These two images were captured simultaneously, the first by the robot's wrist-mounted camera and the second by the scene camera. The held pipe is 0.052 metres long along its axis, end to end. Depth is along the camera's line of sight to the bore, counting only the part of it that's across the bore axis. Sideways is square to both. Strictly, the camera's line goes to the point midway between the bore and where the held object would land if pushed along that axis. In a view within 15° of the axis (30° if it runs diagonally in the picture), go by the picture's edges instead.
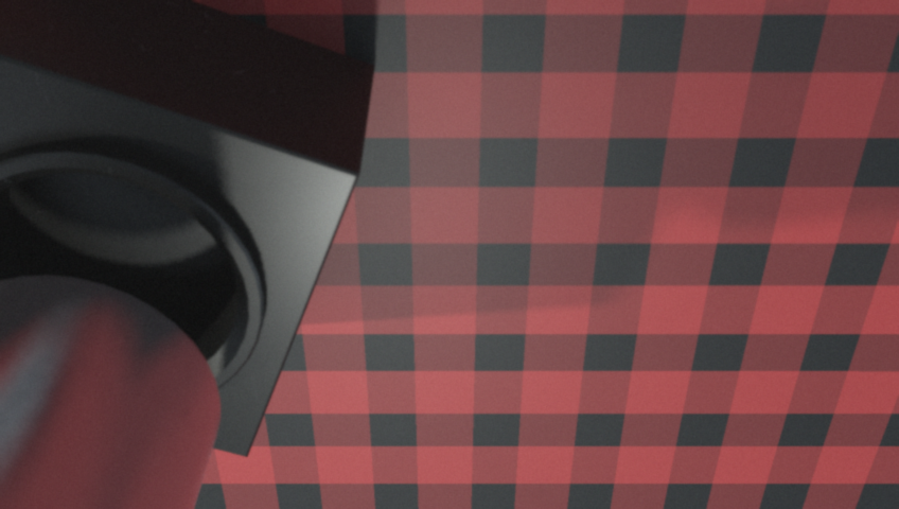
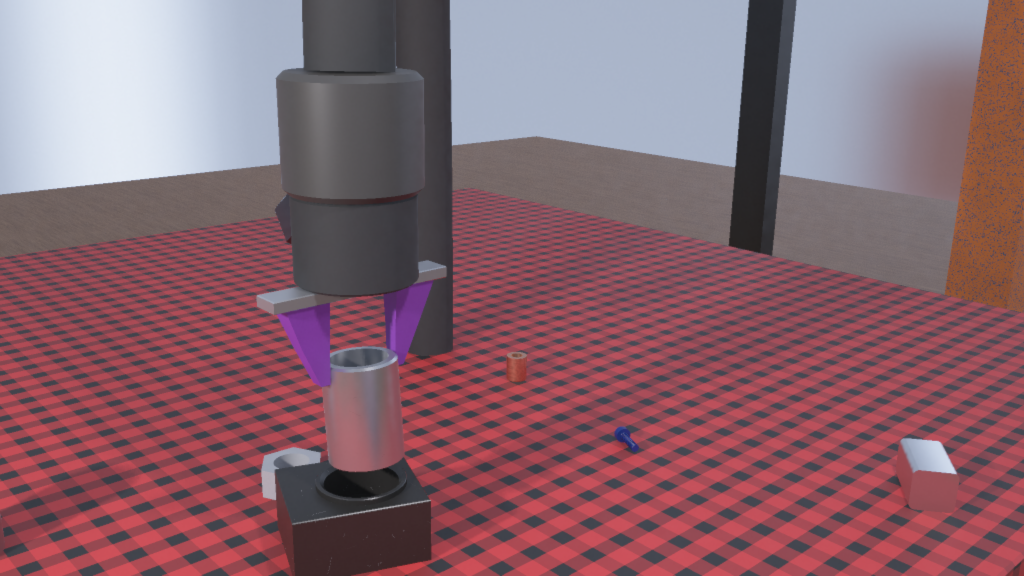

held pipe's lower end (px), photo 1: x=76, y=395
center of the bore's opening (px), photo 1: x=98, y=296
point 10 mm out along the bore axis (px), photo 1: x=76, y=343
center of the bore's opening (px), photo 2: x=361, y=477
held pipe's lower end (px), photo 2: x=366, y=455
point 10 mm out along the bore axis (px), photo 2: x=360, y=459
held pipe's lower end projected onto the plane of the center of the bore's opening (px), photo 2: x=367, y=481
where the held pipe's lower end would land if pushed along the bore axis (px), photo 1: x=107, y=325
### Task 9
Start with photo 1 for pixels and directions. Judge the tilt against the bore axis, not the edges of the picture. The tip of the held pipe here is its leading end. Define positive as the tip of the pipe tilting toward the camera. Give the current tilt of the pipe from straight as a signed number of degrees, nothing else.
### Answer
-3.3
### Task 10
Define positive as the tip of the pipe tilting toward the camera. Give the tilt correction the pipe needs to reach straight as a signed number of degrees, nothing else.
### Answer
3.3
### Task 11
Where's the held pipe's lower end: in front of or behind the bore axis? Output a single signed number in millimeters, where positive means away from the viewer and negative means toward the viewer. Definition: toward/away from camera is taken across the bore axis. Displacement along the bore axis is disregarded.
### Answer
4.6
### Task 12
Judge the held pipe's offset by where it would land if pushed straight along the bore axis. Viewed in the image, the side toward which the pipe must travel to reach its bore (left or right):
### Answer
Left
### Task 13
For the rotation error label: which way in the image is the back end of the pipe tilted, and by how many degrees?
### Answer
Left, 2.6°
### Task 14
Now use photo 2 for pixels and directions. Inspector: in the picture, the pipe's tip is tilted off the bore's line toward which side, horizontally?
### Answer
Right
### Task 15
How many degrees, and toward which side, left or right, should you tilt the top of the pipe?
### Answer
2.8 degrees, right
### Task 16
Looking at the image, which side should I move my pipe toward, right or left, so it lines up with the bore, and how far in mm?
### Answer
Left, 3.1 mm
